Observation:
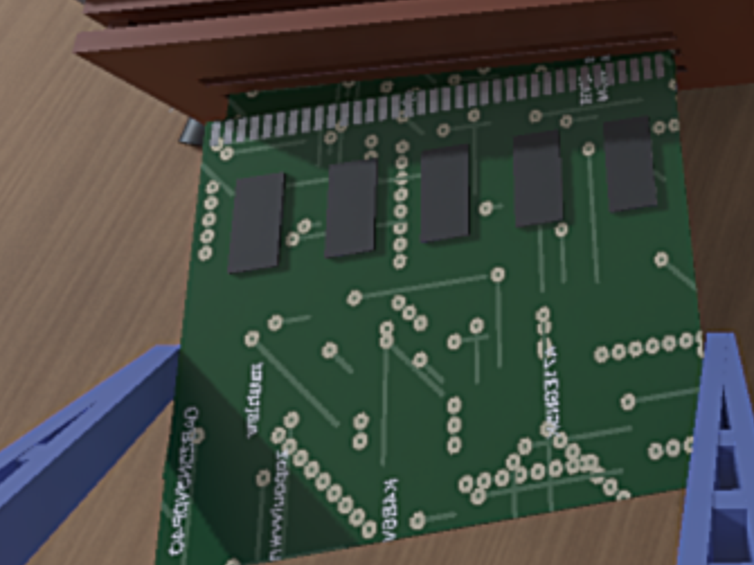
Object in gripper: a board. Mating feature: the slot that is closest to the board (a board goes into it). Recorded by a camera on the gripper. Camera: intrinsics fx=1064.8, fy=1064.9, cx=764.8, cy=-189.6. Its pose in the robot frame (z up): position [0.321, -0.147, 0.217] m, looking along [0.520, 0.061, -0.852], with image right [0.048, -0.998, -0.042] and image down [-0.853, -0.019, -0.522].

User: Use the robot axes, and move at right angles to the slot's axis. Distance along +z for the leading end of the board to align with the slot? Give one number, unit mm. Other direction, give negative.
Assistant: +3.6
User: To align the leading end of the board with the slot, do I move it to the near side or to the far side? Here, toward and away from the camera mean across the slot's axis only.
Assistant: near side
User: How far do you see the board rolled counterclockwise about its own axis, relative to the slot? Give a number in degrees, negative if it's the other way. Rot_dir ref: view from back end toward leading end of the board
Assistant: -1
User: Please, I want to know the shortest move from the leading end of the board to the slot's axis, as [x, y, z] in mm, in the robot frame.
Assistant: [0.0, -0.2, 3.6]
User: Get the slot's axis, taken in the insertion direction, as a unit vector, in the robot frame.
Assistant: [0.99, 0.14, 0.00]
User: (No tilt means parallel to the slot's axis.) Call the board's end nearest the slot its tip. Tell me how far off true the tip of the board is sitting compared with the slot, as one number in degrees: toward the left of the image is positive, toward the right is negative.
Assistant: 4°
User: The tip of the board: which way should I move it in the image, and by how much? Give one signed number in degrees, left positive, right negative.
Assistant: -4°
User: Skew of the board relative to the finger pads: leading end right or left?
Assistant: left
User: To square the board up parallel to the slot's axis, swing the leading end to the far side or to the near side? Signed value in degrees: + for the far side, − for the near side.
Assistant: 0
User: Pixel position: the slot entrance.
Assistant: (438, 58)
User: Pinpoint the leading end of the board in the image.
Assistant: (442, 87)
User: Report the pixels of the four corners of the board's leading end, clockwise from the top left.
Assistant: (215, 120), (660, 52), (662, 55), (220, 123)
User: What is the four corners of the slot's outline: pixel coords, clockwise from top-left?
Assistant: (196, 79), (673, 31), (675, 38), (206, 85)
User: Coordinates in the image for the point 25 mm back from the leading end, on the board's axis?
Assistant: (441, 252)
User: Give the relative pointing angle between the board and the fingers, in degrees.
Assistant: 58°
